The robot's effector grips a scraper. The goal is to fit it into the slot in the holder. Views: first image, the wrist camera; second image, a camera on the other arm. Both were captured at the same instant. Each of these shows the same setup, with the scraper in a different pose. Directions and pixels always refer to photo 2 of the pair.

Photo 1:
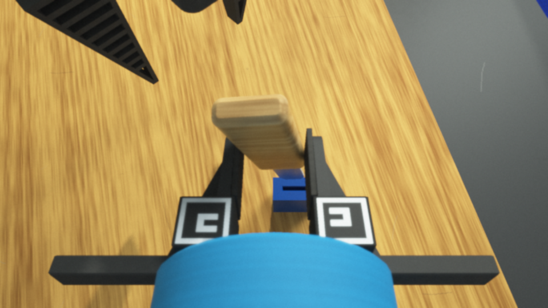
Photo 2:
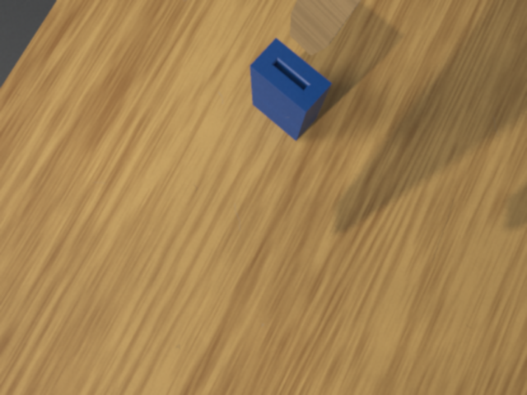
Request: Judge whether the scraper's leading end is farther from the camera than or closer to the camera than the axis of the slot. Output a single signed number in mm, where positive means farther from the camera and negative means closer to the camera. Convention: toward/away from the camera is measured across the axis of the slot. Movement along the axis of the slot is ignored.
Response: -1.0
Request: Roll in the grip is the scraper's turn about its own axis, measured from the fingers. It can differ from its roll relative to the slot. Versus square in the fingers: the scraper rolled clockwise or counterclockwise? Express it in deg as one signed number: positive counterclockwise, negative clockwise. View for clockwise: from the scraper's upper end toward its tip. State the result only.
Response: 0.5
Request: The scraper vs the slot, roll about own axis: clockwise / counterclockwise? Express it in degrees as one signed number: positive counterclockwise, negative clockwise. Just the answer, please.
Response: 0.0
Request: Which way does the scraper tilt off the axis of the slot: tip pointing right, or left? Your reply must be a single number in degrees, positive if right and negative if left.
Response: -11.2
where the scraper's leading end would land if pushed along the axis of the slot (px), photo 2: (294, 77)
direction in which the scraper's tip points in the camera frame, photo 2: [-0.20, 0.10, 0.97]

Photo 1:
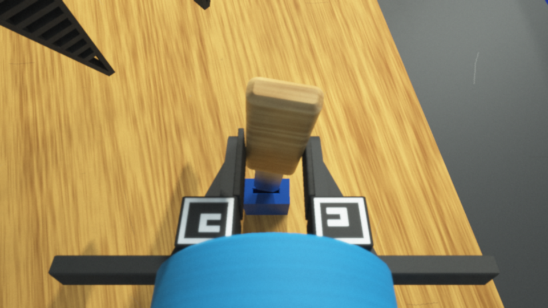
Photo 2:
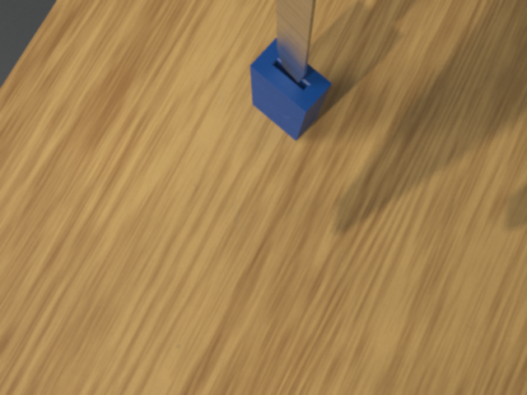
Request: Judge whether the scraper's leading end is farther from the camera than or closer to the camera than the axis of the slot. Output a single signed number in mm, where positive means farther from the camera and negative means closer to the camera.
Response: -0.2
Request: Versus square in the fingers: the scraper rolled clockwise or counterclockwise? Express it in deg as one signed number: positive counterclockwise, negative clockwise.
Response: -8.2
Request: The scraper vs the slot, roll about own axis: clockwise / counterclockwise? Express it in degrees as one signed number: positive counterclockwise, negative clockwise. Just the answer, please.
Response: -8.2
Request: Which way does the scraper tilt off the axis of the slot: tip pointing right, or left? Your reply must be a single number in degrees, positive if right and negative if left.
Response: 3.6
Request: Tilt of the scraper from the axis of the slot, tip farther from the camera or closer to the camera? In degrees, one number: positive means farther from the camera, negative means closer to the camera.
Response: -1.7
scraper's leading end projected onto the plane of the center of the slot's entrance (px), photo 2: (290, 74)
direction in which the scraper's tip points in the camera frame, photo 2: [0.05, 0.17, 0.98]

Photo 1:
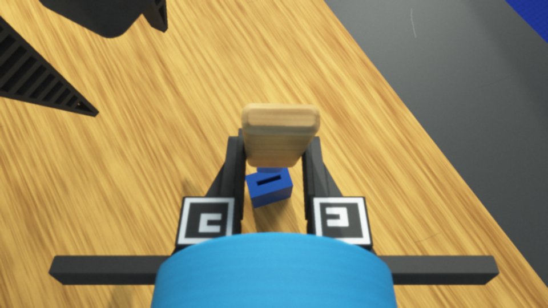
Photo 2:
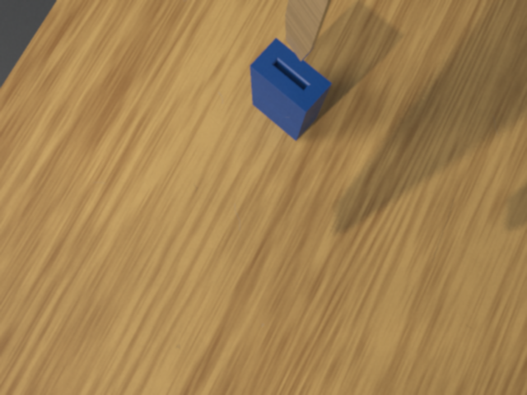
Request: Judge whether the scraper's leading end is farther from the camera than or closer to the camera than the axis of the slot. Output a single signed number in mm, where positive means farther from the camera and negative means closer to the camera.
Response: -0.4
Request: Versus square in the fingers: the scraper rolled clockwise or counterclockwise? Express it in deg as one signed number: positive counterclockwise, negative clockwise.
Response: -0.2
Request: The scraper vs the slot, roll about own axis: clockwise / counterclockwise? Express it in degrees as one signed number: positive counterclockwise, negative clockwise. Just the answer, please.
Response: -17.0
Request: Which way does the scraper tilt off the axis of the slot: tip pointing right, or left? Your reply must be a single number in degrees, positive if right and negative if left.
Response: -4.2
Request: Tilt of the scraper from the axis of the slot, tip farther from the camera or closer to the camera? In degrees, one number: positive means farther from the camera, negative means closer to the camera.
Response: -7.0
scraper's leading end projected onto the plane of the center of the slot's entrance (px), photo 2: (289, 75)
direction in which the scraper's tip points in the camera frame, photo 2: [-0.10, 0.23, 0.97]

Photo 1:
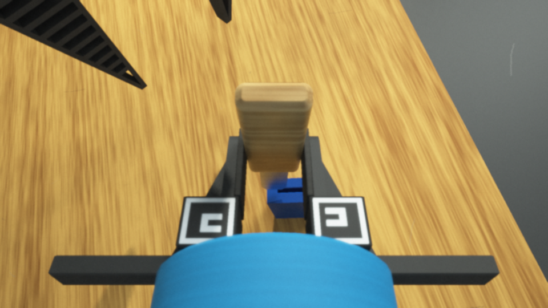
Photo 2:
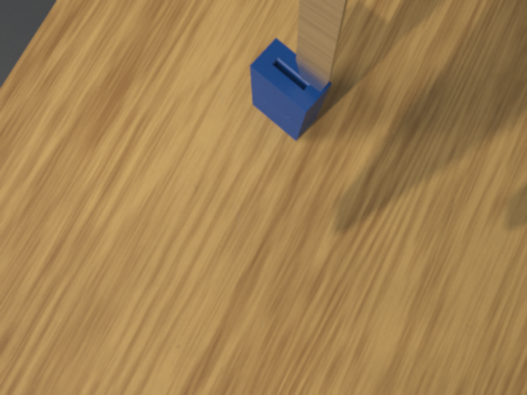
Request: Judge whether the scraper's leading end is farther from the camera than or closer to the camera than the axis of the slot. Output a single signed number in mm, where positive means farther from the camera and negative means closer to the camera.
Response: -3.7
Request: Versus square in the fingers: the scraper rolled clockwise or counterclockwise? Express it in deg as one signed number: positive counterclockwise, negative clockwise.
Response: 0.0
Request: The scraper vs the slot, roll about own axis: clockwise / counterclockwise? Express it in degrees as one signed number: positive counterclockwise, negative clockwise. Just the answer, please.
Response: 0.0
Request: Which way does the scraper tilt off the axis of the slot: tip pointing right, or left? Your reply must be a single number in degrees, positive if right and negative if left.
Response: 5.4
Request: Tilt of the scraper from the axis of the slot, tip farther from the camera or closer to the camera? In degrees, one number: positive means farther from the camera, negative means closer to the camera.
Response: -8.1
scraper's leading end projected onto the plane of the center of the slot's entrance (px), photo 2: (309, 89)
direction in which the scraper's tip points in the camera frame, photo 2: [0.05, 0.28, 0.96]

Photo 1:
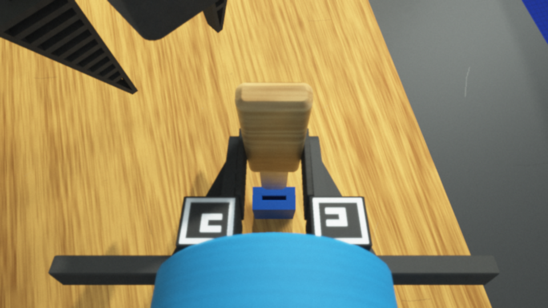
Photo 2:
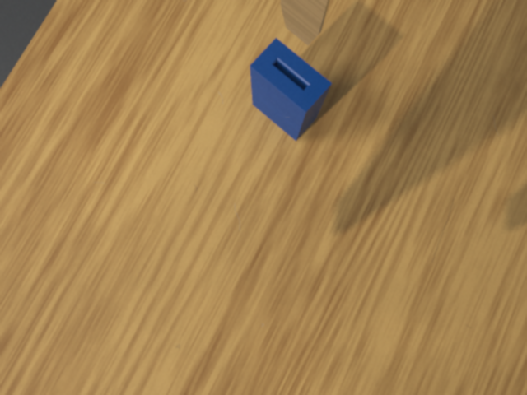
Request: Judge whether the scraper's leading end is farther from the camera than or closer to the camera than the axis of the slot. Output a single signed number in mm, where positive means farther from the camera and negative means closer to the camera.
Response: 0.0
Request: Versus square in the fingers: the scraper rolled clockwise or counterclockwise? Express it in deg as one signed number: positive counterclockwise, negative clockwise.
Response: 0.0
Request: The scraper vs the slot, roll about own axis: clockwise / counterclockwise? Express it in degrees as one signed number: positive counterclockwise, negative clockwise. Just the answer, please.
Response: 0.0
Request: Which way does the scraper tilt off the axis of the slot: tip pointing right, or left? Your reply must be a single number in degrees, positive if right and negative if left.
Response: 0.0
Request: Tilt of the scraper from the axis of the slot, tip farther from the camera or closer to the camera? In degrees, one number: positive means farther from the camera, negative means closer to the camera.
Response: 0.0
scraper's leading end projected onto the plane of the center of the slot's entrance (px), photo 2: (290, 74)
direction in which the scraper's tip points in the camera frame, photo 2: [-0.01, 0.13, 0.99]

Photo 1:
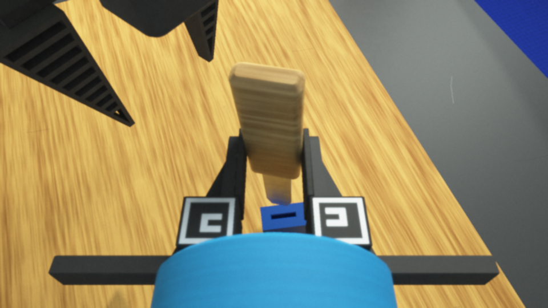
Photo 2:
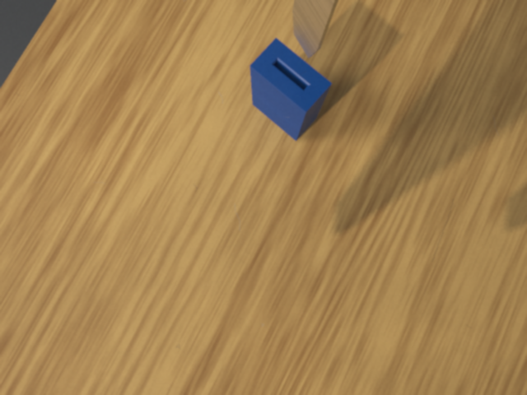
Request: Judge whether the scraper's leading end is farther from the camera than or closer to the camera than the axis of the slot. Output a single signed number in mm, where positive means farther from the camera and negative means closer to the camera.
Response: -1.2
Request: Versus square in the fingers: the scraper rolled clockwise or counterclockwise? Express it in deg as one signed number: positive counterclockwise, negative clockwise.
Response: -12.2
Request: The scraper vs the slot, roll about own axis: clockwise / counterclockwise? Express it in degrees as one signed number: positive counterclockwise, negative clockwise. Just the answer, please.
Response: -19.0
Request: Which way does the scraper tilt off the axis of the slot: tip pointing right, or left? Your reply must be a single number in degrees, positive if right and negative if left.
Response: -2.0
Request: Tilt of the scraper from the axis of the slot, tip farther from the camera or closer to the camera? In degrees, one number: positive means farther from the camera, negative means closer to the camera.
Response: 0.0
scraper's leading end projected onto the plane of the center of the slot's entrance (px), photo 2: (295, 78)
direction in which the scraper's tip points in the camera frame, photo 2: [-0.04, 0.12, 0.99]
